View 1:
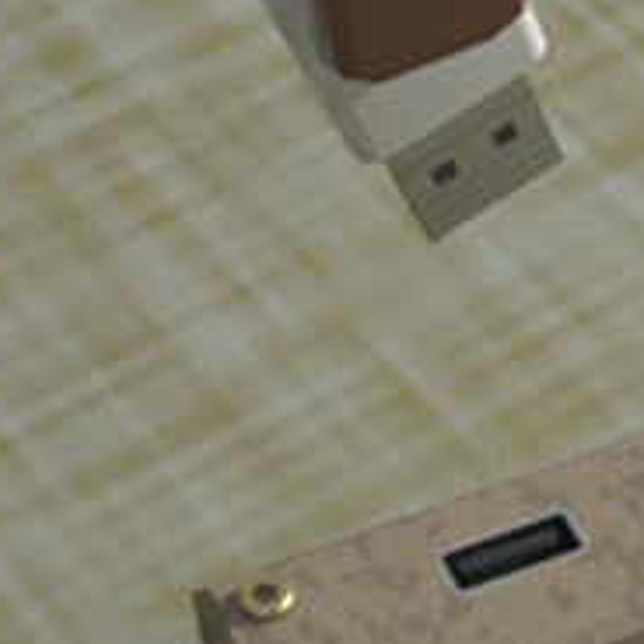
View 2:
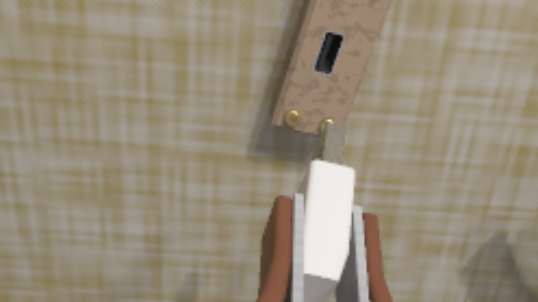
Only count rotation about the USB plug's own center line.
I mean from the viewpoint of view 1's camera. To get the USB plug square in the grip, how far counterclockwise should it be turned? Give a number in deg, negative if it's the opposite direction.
0
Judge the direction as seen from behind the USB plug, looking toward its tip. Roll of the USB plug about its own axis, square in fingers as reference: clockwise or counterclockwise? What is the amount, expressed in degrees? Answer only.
0°
